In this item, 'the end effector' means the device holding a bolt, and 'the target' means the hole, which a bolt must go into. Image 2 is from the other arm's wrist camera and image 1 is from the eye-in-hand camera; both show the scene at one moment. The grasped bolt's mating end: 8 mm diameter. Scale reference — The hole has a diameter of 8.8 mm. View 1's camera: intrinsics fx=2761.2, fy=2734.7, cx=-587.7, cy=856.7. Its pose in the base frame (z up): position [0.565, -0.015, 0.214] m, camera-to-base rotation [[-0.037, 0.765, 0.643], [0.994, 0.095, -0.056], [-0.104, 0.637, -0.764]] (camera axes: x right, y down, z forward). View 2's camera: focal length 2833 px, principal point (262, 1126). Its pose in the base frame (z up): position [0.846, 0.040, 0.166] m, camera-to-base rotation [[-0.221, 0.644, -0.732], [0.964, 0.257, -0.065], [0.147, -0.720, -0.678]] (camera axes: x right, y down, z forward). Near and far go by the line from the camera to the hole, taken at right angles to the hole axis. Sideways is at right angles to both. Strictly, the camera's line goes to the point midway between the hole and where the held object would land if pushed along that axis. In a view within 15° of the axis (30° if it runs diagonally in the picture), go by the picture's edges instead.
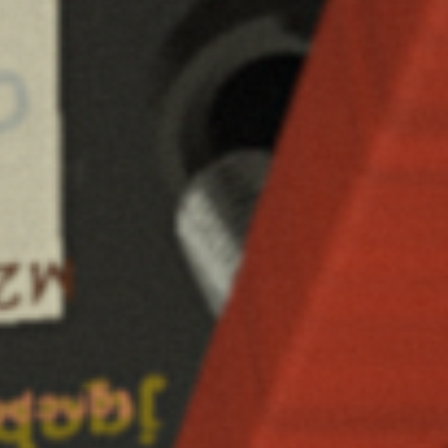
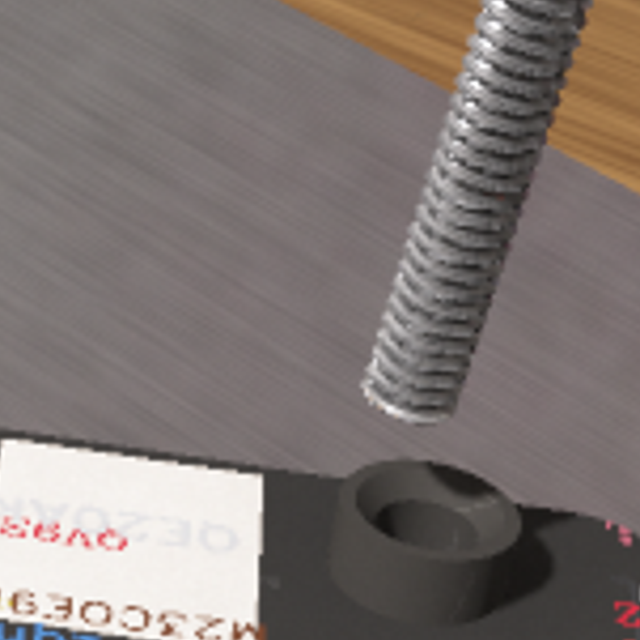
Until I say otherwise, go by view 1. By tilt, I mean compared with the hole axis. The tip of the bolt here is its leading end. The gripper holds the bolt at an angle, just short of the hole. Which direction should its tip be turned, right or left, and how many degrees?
Right, 6 degrees
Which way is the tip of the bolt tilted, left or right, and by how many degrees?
Left, 6 degrees
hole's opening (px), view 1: (281, 128)
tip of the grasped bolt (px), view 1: (240, 209)
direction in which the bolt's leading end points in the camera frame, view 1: [0.00, -0.62, 0.79]
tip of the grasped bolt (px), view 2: (408, 399)
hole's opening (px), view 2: (430, 509)
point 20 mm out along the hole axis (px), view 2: (478, 284)
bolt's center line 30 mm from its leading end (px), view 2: (525, 37)
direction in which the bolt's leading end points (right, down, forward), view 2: [-0.25, 0.71, 0.66]
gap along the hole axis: 9.7 mm
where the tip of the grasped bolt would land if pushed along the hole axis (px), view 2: (386, 505)
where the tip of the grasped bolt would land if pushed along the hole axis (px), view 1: (221, 140)
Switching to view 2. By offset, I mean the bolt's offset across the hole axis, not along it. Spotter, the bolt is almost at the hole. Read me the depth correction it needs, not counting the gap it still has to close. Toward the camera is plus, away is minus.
-0.8 mm
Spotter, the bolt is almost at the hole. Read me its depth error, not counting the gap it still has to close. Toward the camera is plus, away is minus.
+0.8 mm
